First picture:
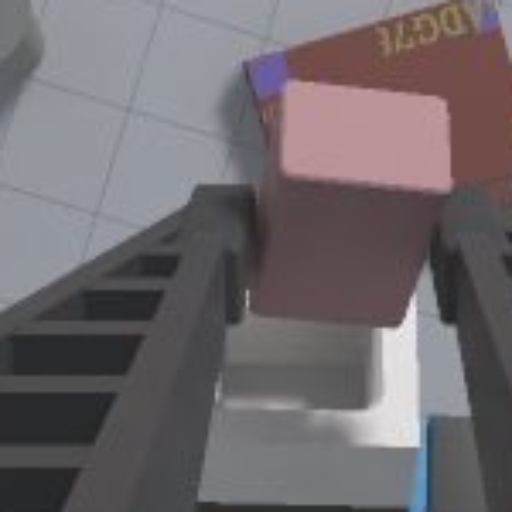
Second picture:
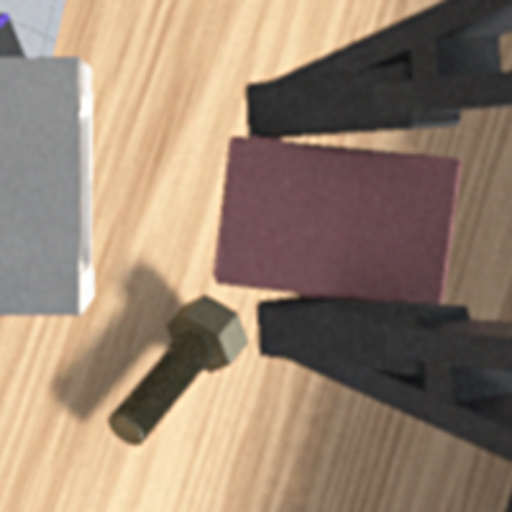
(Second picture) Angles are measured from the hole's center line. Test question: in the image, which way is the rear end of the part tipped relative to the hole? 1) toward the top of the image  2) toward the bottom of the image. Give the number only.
2
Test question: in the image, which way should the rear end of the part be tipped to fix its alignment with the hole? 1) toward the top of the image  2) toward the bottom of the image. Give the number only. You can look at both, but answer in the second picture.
1
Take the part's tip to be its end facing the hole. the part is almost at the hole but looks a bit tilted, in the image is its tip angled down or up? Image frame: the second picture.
its tip is angled up.
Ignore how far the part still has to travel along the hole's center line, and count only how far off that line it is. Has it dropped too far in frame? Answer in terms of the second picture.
Yes
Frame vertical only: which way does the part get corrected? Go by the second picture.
Toward the top
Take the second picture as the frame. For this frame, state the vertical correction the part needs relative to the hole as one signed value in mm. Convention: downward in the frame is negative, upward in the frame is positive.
+2.9 mm
